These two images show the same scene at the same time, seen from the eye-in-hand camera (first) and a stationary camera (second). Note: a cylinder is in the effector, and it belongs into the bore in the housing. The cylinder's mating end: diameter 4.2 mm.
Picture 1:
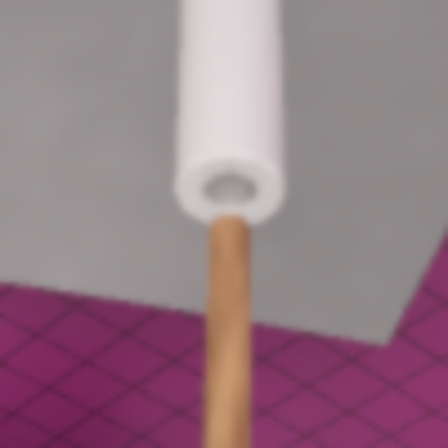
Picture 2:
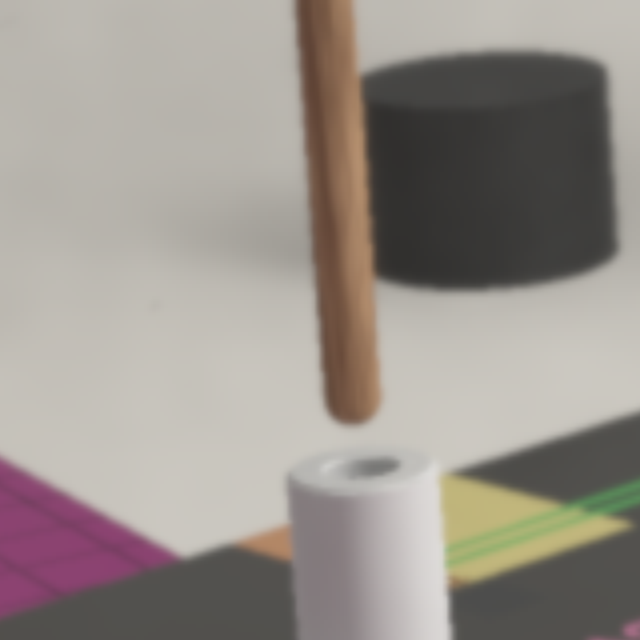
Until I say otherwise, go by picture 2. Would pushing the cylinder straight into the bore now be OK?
Yes. It's lined up and straight, so guide it straight in.
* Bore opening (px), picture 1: (230, 193)
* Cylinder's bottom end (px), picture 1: (230, 218)
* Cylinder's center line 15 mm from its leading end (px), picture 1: (228, 336)
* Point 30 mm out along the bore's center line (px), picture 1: (227, 439)
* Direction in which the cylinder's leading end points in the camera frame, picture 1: [0.07, -0.87, 0.49]
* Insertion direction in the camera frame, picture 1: [0.07, -0.87, 0.49]
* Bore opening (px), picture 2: (361, 466)
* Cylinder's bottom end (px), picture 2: (354, 424)
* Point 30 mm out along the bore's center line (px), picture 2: (330, 61)
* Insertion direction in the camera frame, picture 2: [0.04, 0.96, 0.28]
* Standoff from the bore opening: 3.2 mm
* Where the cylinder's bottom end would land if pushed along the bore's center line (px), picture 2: (357, 466)
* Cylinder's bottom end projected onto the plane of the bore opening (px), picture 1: (230, 194)
